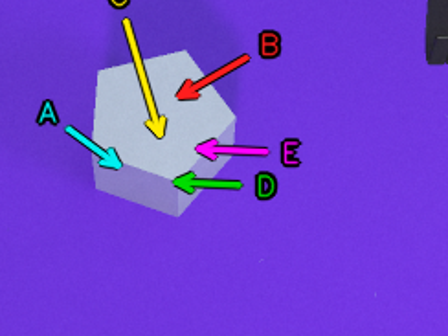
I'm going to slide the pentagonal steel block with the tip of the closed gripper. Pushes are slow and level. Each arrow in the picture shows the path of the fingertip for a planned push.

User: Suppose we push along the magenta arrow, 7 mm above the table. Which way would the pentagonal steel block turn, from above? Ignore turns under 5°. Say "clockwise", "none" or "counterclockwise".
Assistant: none

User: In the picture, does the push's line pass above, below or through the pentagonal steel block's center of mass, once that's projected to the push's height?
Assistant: Through it

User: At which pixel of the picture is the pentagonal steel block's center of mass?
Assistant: (158, 133)

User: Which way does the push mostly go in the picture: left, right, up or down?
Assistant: left
